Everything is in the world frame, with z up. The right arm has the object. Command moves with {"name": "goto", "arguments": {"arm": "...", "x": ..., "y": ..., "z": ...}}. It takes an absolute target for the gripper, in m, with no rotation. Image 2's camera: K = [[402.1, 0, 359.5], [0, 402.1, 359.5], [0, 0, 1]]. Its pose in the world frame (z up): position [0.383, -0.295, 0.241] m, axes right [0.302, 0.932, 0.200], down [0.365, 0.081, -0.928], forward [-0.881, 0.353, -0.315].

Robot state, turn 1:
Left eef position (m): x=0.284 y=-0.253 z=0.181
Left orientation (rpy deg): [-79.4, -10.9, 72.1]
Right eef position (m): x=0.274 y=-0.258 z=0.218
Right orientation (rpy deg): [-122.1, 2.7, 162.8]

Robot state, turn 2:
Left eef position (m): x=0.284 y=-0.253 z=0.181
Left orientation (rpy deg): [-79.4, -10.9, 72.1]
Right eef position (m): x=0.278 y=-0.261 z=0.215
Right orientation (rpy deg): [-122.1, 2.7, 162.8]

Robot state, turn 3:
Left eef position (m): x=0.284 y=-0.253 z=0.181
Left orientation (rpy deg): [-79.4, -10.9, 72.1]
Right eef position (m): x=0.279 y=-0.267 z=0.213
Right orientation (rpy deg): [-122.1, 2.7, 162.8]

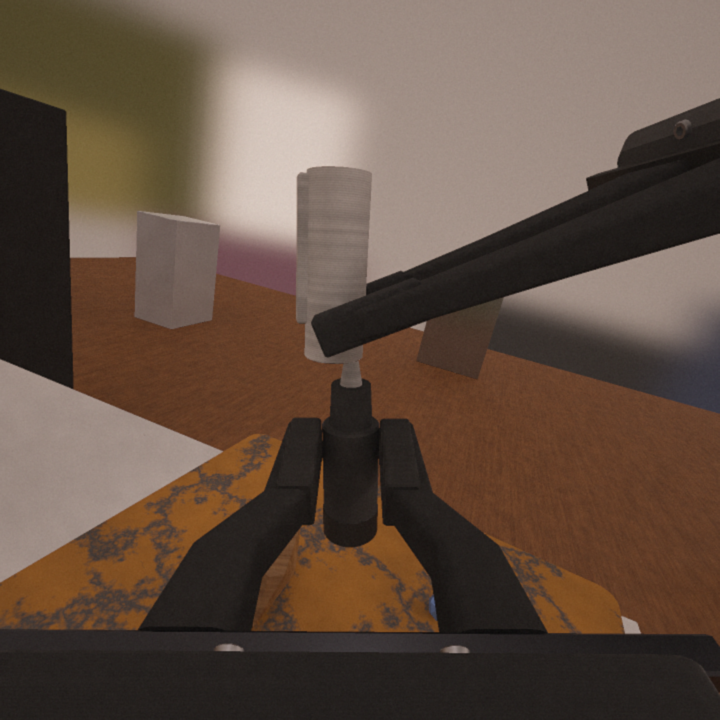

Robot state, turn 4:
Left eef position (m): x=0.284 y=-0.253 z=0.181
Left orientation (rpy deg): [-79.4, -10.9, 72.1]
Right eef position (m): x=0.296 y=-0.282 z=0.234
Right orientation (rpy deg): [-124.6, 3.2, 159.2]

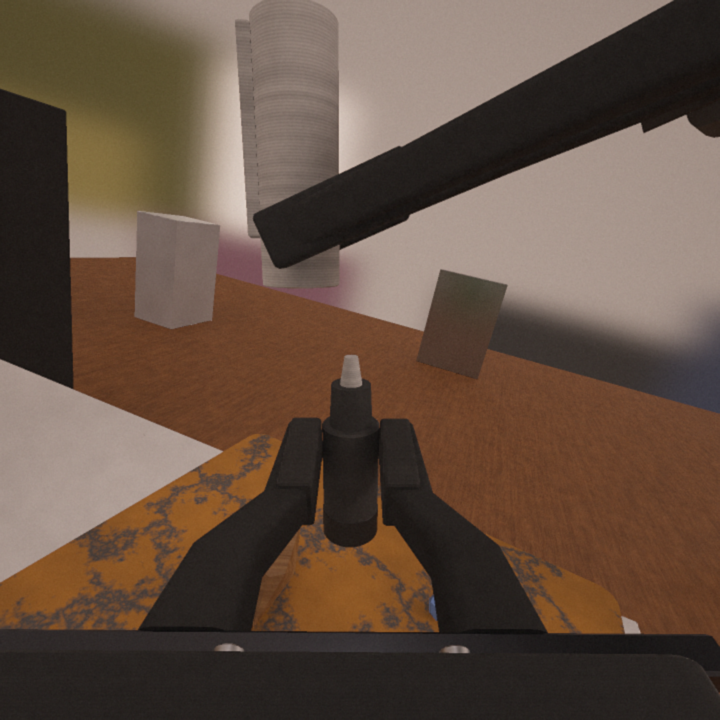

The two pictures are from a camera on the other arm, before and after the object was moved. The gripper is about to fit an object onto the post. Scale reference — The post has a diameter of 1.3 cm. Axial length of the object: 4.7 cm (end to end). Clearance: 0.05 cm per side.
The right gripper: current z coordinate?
0.234 m
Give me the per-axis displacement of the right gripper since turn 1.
x=0.022 y=-0.024 z=0.016
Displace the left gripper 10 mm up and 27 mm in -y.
{"name": "goto", "arguments": {"arm": "left", "x": 0.284, "y": -0.280, "z": 0.191}}
